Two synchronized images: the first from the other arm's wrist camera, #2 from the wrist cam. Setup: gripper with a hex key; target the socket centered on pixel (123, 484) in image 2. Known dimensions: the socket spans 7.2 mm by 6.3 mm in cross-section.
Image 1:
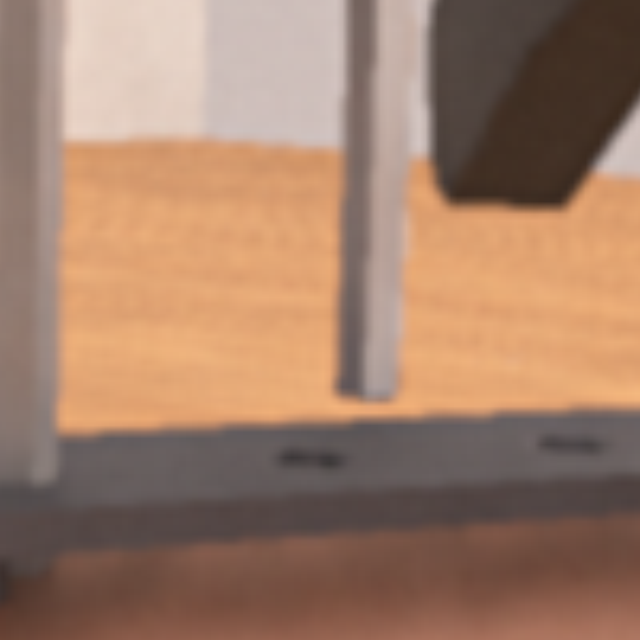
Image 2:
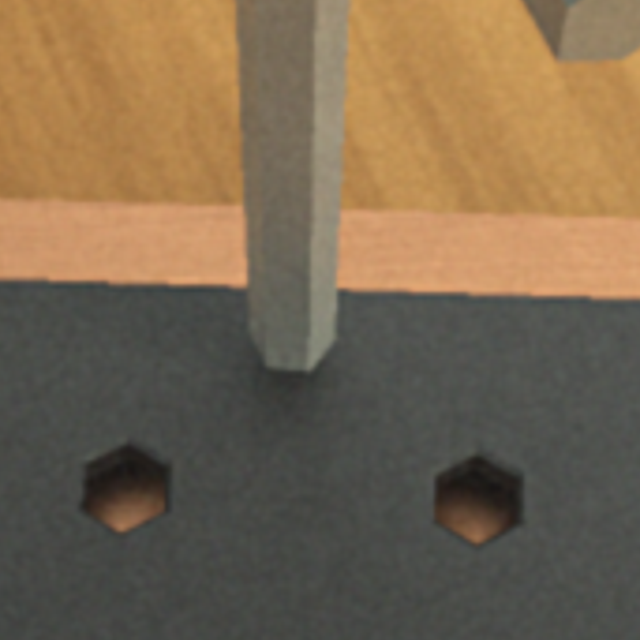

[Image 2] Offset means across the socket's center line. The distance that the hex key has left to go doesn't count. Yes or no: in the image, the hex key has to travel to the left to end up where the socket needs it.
Yes

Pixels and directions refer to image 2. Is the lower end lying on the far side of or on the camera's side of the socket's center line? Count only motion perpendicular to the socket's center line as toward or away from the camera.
Far side

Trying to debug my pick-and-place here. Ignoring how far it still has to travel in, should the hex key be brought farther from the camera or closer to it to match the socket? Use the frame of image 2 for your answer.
Closer

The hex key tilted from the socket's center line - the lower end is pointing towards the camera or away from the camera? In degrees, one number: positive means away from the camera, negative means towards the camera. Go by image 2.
0.0

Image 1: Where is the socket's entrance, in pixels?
[308, 457]

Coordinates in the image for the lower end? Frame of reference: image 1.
[366, 397]

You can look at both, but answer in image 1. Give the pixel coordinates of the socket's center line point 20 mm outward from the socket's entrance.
[316, 219]

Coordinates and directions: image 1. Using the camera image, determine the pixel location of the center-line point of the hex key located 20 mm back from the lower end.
[375, 173]

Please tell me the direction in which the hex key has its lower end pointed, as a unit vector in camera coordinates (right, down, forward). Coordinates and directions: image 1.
[-0.01, 0.96, 0.28]

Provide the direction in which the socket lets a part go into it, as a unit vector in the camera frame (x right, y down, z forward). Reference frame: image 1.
[-0.01, 0.96, 0.28]

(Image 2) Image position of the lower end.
[291, 337]

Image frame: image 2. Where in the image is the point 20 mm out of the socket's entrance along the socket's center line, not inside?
[101, 376]

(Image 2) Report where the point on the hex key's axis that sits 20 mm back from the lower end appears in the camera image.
[291, 212]

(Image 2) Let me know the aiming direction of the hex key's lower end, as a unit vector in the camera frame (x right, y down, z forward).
[0.00, 0.41, 0.91]

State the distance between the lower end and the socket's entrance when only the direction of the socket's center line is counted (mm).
3

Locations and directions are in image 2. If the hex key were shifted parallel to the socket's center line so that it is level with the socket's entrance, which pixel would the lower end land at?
[291, 353]

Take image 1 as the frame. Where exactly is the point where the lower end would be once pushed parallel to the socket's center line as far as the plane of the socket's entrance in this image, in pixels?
[365, 428]
